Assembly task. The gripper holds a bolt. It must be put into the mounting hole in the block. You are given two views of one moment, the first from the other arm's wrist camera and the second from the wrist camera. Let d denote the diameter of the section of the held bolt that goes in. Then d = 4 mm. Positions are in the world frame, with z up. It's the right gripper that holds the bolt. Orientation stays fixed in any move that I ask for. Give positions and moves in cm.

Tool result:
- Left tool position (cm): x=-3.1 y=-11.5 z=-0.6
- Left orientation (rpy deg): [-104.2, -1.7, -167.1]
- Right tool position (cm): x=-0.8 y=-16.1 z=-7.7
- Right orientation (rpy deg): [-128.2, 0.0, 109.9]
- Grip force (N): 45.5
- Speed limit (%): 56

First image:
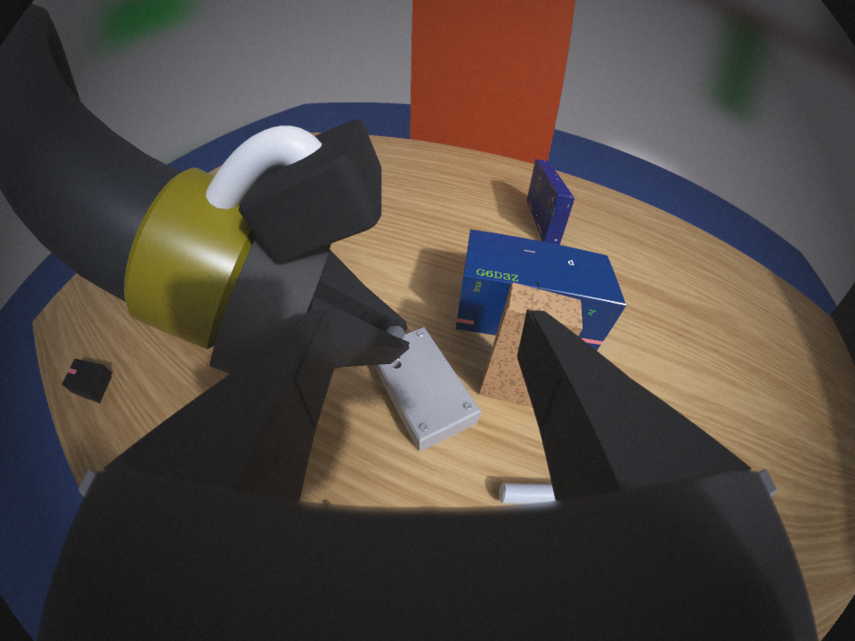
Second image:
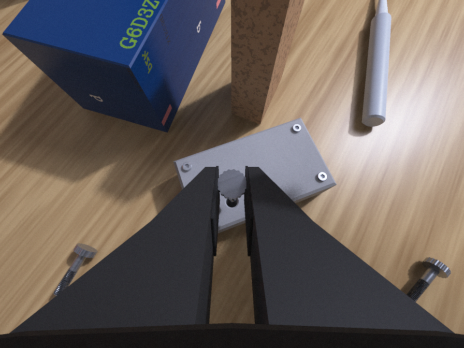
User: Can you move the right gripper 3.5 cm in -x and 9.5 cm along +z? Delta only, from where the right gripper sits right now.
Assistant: x=-3.5 y=0.0 z=9.5

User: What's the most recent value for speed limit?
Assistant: 56%
